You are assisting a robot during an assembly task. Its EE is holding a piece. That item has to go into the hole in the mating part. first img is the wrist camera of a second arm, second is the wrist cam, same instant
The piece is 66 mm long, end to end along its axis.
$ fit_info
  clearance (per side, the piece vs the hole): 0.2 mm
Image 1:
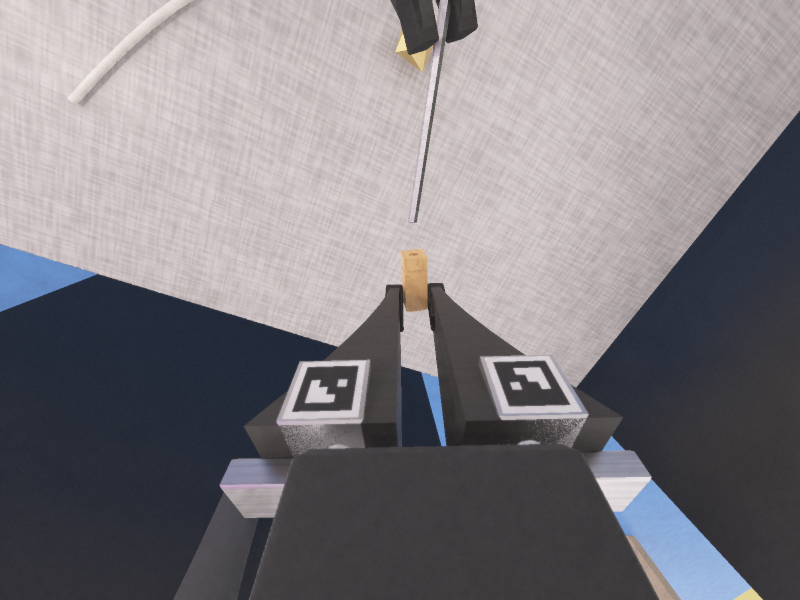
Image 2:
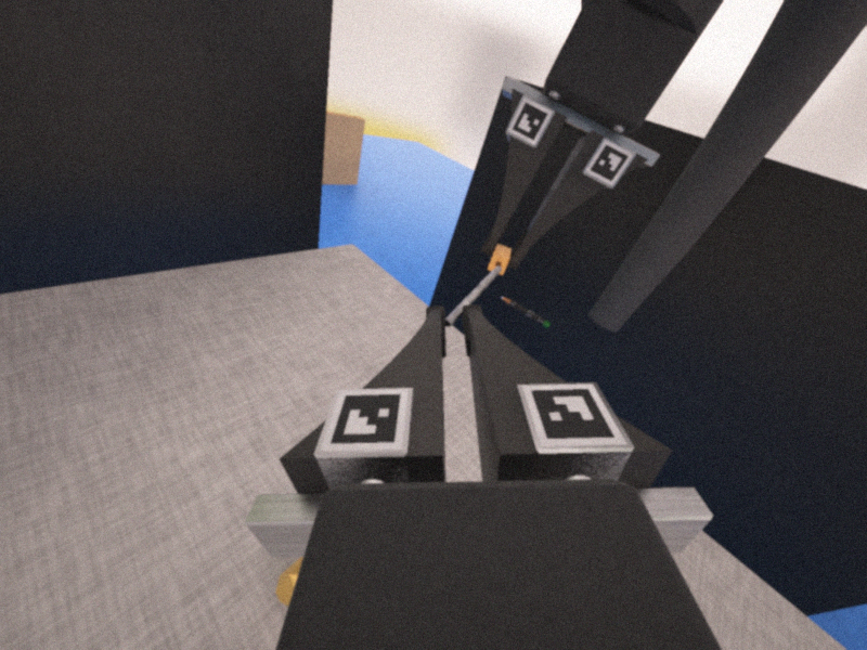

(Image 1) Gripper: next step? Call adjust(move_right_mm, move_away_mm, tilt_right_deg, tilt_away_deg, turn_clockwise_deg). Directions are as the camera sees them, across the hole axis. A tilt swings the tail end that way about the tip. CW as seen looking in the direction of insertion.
adjust(0.2, 2.4, -10, -8, 9)
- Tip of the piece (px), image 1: [412, 222]
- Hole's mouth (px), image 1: [413, 253]
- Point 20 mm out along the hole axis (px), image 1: [412, 203]
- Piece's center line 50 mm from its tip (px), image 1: [436, 61]
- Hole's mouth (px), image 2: [498, 264]
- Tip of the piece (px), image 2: [499, 268]
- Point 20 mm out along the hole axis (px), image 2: [495, 276]
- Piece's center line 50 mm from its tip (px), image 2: [463, 306]
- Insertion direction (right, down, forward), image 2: [0.26, -0.46, 0.85]
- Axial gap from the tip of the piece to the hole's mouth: 13.5 mm
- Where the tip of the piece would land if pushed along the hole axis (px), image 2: [500, 261]
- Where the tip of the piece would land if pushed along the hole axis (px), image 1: [413, 255]
